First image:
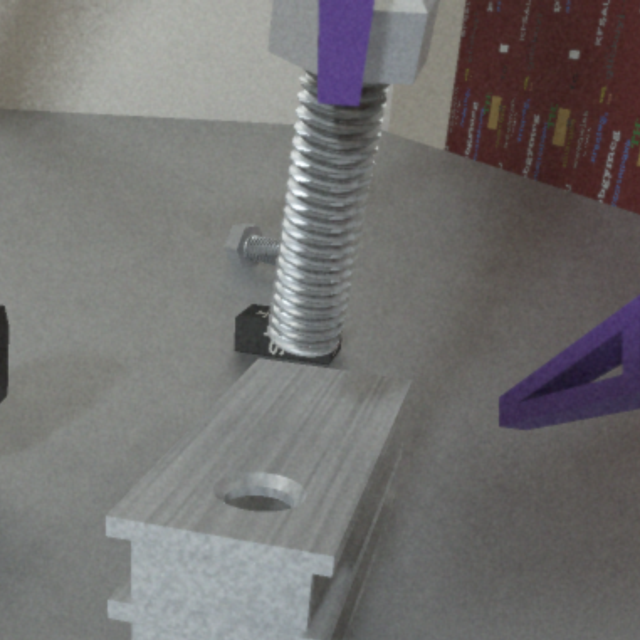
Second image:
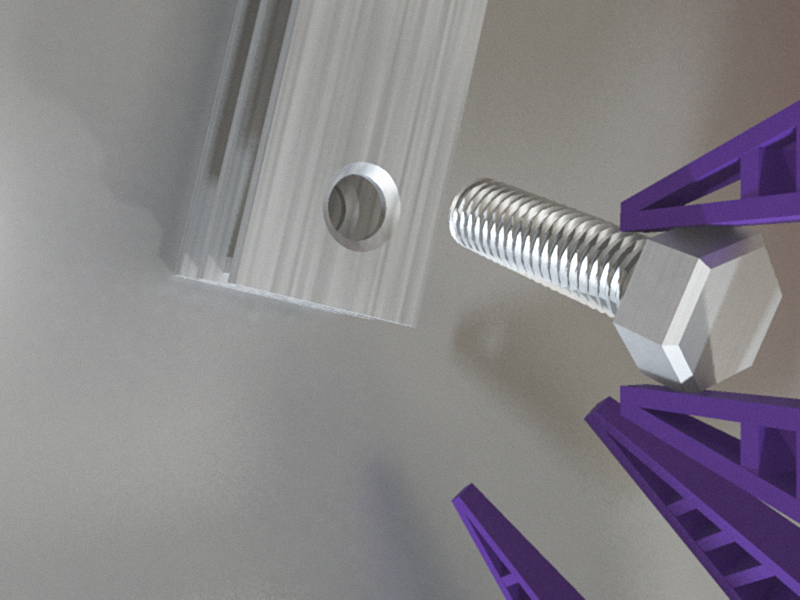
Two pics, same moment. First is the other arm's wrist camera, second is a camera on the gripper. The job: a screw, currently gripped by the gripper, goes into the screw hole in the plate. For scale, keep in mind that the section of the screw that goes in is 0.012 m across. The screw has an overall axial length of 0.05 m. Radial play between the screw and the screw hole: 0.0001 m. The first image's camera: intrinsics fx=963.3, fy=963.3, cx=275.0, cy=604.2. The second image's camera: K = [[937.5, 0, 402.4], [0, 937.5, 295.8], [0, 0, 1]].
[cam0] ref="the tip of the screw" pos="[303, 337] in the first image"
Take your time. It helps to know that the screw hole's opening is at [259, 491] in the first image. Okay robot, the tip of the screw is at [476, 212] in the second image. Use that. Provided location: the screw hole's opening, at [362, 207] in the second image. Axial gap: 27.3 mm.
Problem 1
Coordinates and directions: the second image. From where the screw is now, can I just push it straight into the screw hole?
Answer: No. Tilt the screw's back end 15 deg up in the image and 3 deg toward the camera, pivoting on its tip. Shift the screw 1 mm up in the image and 5 mm toward the camera. Then slide it straight in.
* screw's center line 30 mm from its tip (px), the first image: [335, 142]
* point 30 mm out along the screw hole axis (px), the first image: [271, 316]
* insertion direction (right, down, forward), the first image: [-0.07, 0.86, 0.51]
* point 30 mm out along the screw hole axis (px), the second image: [458, 205]
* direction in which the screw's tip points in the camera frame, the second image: [-0.56, -0.33, 0.76]
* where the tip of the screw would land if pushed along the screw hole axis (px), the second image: [387, 213]
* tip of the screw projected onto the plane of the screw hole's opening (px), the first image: [290, 495]
